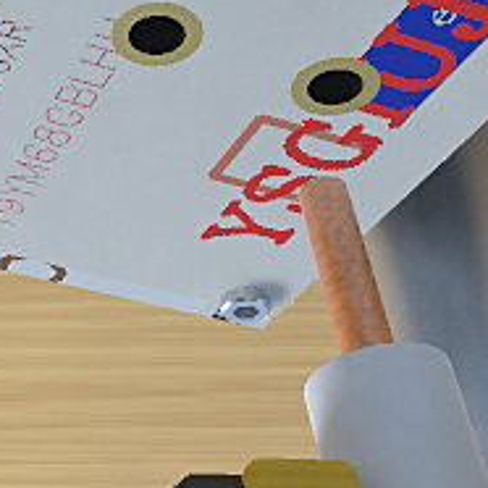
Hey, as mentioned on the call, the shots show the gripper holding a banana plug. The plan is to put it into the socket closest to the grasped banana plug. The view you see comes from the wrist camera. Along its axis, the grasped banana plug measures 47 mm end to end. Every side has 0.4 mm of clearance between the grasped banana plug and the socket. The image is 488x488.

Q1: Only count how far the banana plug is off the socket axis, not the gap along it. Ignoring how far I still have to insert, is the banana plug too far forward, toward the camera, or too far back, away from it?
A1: It's too far forward.

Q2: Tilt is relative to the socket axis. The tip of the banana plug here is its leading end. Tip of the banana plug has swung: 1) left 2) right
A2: 1

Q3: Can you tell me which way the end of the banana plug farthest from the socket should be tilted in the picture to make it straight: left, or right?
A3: Left

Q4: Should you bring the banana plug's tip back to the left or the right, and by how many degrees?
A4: The right, 7°

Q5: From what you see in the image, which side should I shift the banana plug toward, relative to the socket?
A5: The right

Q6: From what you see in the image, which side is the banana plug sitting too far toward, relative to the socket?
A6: The left
